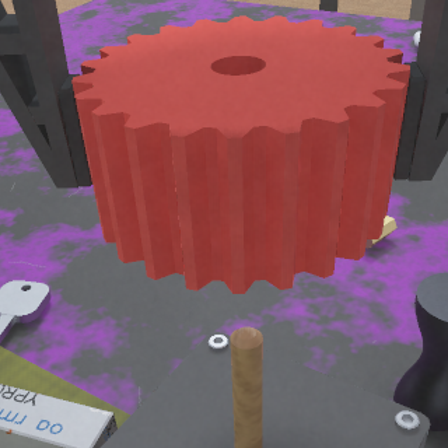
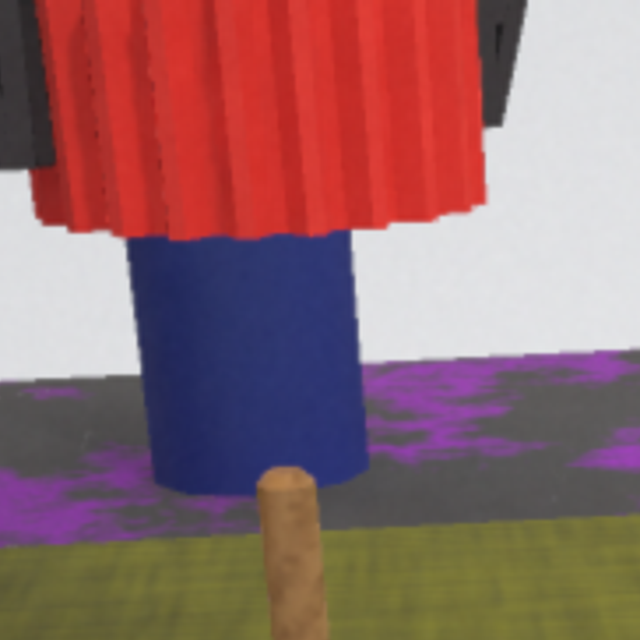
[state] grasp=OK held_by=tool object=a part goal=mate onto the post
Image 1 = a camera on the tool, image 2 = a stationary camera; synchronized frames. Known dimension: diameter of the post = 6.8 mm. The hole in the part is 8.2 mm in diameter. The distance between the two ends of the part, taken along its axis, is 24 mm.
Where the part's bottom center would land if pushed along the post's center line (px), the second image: [290, 470]
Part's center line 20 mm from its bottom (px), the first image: [238, 90]
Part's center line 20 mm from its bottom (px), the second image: [246, 13]
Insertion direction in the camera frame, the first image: [0.05, 0.74, 0.67]
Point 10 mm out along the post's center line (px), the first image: [245, 295]
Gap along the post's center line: 29.6 mm
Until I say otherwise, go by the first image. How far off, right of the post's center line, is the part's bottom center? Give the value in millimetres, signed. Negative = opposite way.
-0.5
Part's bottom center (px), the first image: [241, 205]
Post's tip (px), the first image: [246, 333]
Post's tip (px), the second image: [284, 470]
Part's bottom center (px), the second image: [265, 206]
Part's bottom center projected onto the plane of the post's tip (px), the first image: [244, 331]
